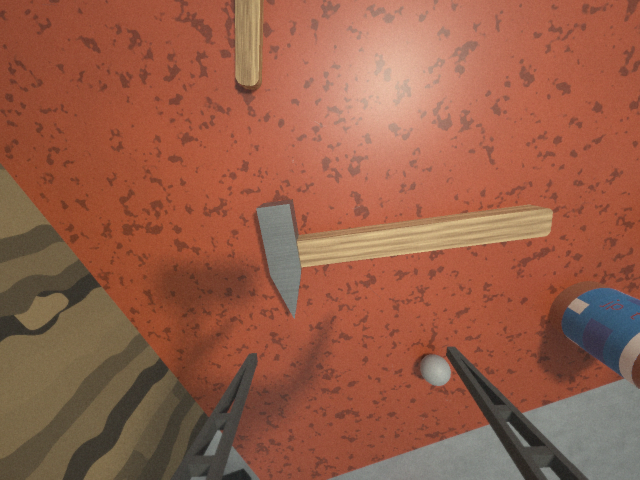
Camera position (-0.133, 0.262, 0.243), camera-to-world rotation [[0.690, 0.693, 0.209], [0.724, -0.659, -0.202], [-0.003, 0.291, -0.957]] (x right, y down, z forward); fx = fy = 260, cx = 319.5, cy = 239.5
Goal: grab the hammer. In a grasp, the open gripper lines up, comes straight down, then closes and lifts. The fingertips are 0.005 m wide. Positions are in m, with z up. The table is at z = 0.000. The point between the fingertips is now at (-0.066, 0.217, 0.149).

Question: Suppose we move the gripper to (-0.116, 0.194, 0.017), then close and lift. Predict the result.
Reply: It's held firmly, and lifts cleanly.

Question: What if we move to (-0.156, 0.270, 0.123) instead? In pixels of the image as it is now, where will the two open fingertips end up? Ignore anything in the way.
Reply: (198, 110) and (394, 101)

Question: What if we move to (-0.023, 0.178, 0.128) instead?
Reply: (274, 414) and (417, 410)

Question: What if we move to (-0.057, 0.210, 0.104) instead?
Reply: (277, 318) and (411, 314)

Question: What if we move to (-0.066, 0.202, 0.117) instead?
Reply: (253, 330) and (399, 325)
